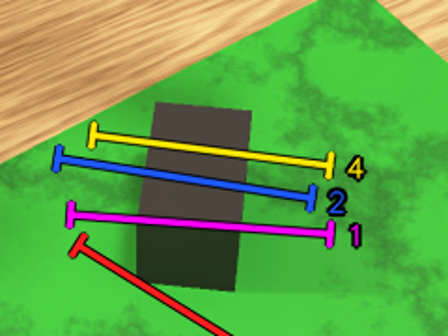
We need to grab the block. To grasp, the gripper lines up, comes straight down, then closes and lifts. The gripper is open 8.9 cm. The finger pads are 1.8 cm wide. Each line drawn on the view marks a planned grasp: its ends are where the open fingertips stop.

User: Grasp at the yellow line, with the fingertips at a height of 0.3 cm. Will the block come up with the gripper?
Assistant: Yes.
